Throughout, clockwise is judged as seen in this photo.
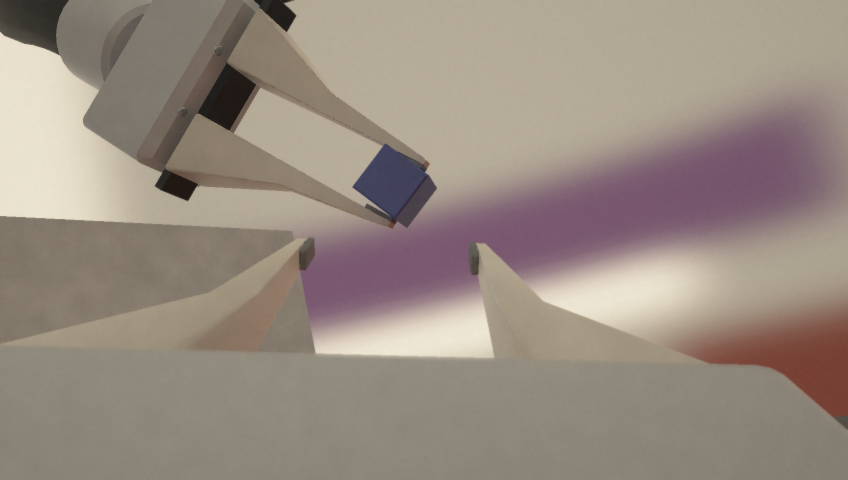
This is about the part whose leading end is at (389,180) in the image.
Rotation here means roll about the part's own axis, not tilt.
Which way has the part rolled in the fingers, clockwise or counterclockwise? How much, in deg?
clockwise, 7.5°
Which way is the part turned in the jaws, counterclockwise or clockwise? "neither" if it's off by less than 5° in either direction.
clockwise
